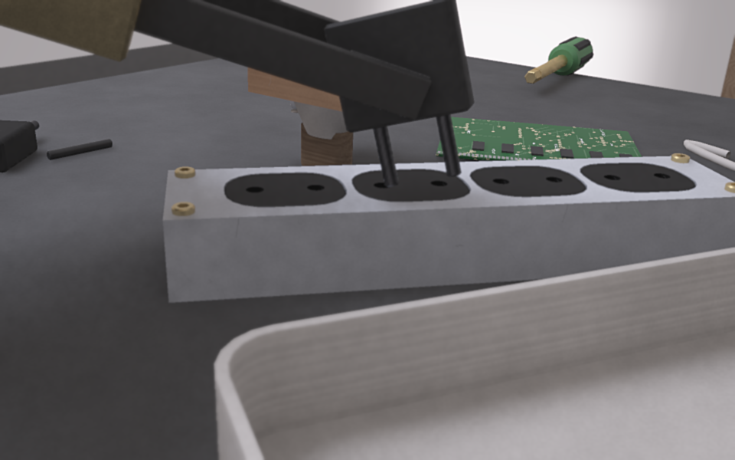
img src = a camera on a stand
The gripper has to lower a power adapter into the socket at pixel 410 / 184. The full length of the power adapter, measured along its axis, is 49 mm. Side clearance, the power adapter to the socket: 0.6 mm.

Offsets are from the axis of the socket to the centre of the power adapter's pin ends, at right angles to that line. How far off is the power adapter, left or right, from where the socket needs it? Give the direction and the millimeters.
4 mm right
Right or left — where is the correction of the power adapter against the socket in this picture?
Left
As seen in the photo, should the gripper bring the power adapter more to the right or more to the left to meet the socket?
It should bring it more to the left.
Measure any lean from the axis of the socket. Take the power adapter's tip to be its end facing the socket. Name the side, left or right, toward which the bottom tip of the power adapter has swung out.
right
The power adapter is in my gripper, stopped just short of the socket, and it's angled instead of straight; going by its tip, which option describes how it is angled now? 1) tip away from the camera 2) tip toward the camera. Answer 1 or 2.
2
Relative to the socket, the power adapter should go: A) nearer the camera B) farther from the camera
B
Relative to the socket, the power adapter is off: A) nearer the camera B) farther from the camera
A
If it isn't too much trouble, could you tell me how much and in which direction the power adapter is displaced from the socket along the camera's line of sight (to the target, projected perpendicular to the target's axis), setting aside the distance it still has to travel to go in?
19 mm toward the camera
